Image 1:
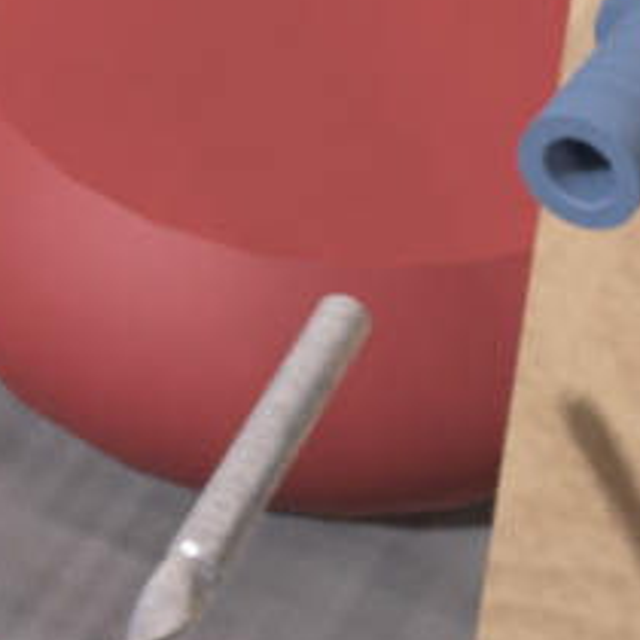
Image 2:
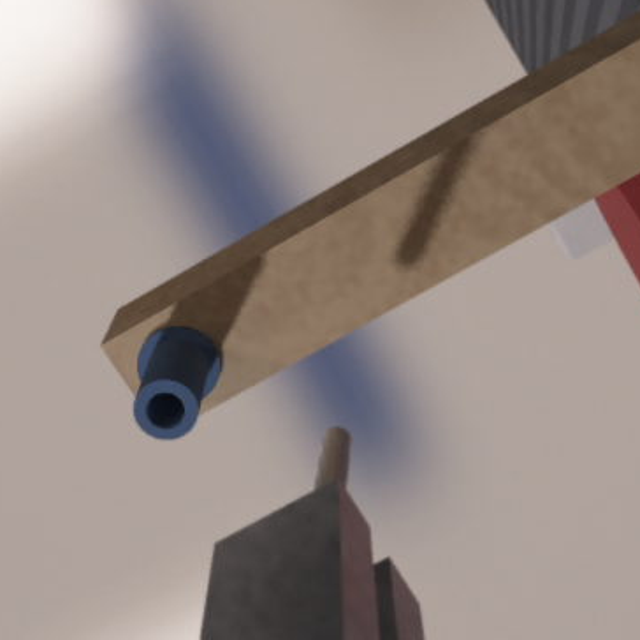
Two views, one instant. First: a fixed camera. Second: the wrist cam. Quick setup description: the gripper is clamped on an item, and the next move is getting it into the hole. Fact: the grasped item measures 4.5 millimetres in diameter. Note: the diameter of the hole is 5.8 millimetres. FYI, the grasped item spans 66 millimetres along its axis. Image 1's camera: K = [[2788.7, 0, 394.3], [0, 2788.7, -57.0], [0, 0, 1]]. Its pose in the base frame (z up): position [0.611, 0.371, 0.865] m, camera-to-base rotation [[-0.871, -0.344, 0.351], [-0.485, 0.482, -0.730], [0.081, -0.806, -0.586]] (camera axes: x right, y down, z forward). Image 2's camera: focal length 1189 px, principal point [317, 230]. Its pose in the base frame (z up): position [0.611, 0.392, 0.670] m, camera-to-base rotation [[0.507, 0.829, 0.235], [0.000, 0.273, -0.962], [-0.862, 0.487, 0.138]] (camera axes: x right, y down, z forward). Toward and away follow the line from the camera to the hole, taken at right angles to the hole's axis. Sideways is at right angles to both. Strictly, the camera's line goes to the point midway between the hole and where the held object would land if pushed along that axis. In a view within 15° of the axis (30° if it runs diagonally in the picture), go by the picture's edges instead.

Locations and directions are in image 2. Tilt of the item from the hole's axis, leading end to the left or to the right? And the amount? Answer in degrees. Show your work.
Leading end at [337, 439]
10 mm back along its center line: [334, 462]
If it were straight, that would be at [338, 469]
The difference has a component of 5.2 px to the left
At about 6.78 px/mm, that's 5.2 / 6.78 = 0.8 mm
Its back end leans asin(0.8 / 10) = 5° that way, so its leading end points to the right
Answer: 5° right

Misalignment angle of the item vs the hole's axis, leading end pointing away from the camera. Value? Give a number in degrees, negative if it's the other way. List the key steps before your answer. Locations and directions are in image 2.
Leading end at [337, 439]
10 mm back along its center line: [334, 462]
If it were straight, that would be at [338, 469]
The difference has a component of 6.6 px nearer to the camera
At about 6.2 px/mm, that's 6.6 / 6.2 = 1.1 mm
Its back end leans asin(1.1 / 10) = 6° that way, so its leading end points further from the camera
Answer: 6

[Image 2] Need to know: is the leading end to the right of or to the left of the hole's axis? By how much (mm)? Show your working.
Leading end at [337, 439], hole at [165, 410]
Gap along the axis ≈ 2.8 mm
Pushed straight in, it lands at [336, 432]
Its miss has a component of 172.4 px to the right
Scale that way ≈ 6.36 px/mm
Offset = 172.4 / 6.36 = 27.1 mm
Answer: 27.1 mm right

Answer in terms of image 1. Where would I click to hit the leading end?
[346, 313]

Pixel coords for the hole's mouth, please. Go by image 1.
[578, 173]

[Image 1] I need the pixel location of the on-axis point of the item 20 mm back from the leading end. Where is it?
[246, 480]

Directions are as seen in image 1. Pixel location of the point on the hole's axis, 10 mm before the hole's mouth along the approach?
[518, 248]

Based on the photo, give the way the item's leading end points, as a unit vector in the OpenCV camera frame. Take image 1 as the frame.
[0.37, -0.53, 0.77]

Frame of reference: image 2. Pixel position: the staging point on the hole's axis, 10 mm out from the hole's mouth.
[157, 438]

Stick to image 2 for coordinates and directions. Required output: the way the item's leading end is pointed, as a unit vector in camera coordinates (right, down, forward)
[0.06, -0.16, 0.99]

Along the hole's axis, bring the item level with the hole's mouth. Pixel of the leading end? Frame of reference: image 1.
[363, 294]
